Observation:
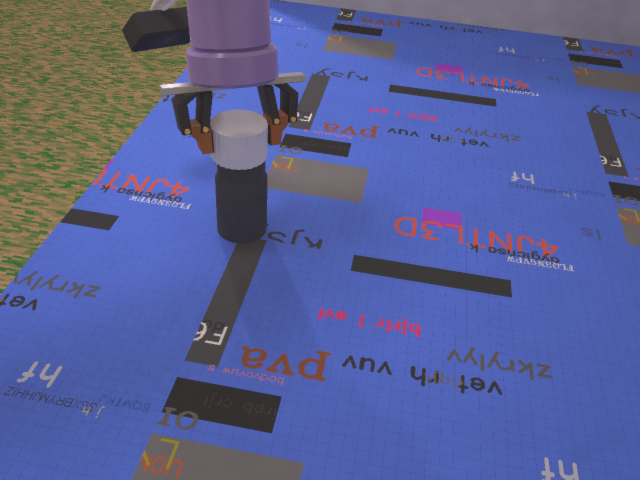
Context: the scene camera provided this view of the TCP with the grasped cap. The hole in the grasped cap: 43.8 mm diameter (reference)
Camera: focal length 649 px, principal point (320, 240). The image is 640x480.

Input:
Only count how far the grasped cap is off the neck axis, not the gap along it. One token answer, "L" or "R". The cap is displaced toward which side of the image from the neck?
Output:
L
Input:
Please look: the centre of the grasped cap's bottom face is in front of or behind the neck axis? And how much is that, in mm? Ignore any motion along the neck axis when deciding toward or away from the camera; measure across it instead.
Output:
In front, 1.4 mm
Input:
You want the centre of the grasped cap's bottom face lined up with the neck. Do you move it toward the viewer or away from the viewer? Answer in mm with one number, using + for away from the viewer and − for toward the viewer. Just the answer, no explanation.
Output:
1.4
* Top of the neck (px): (241, 158)
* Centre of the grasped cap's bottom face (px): (239, 154)
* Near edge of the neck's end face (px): (241, 171)
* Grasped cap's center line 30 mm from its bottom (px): (238, 124)
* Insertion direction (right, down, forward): [-0.07, 0.78, 0.63]
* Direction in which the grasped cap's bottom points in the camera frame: [-0.07, 0.78, 0.63]
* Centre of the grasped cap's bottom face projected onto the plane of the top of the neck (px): (239, 159)
